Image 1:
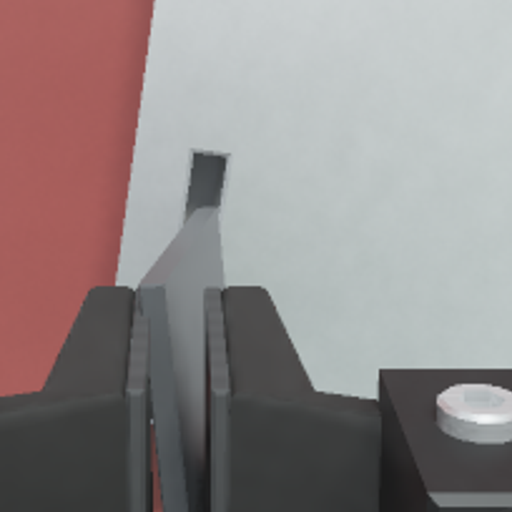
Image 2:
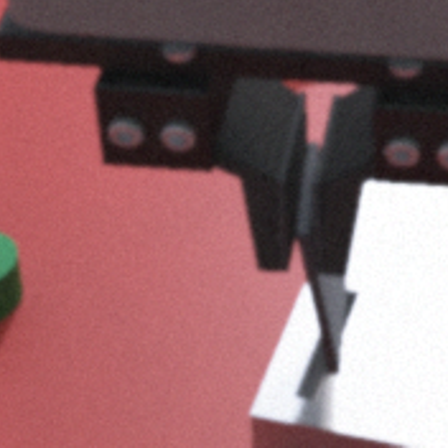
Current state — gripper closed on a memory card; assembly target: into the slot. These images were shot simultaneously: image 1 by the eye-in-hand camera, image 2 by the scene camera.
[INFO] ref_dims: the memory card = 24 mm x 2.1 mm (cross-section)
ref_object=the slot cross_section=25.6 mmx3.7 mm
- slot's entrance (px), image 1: (193, 269)
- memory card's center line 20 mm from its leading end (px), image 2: (319, 239)
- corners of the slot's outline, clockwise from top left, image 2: (339, 288), (358, 292), (316, 399), (296, 395)

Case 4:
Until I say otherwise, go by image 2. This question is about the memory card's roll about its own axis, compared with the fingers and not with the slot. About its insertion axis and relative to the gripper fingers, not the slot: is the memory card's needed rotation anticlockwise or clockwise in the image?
clockwise
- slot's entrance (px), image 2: (328, 342)
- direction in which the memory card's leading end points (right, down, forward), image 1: [0.16, -0.15, 0.98]

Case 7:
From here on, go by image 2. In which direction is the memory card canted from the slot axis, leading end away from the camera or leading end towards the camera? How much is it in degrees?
4° towards

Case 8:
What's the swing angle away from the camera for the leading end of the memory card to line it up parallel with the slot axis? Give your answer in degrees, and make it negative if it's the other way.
+4
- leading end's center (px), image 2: (338, 325)
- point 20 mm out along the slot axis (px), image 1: (197, 329)

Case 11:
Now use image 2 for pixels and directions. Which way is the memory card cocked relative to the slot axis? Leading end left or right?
right
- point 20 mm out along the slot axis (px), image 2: (326, 263)
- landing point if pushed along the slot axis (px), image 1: (216, 297)
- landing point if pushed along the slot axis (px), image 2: (339, 356)

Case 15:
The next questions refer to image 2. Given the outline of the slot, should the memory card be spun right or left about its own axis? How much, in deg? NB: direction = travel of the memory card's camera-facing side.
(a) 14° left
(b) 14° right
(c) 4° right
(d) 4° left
a

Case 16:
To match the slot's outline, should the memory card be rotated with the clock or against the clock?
with
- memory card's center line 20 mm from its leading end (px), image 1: (189, 383)

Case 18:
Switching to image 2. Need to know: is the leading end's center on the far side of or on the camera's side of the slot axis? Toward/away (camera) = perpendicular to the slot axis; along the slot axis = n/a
camera's side

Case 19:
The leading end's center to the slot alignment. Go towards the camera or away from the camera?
away
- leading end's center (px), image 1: (218, 320)

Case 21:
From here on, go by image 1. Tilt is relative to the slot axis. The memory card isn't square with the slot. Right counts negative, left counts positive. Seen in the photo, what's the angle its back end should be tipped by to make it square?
-9°

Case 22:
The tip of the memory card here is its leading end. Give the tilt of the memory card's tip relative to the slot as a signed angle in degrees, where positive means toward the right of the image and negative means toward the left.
+9°
